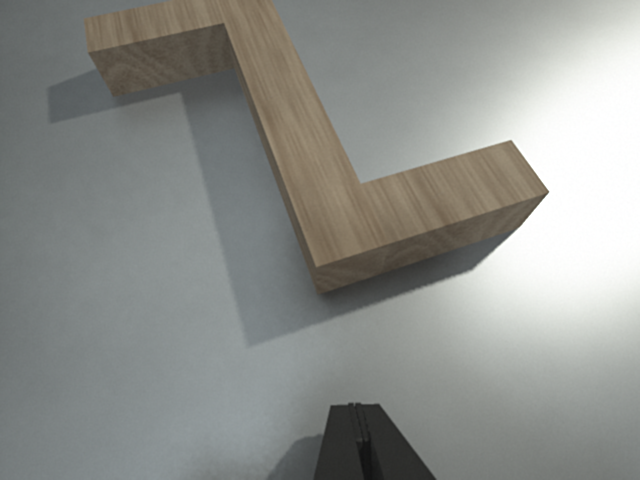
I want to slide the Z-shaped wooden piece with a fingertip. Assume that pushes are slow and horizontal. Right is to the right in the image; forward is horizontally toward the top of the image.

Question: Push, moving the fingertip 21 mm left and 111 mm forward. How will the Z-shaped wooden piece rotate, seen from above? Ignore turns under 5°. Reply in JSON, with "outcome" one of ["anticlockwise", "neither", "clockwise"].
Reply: {"outcome": "neither"}

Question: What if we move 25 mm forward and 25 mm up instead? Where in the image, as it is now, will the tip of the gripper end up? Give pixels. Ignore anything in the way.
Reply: (357, 325)

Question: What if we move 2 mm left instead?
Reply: (348, 428)
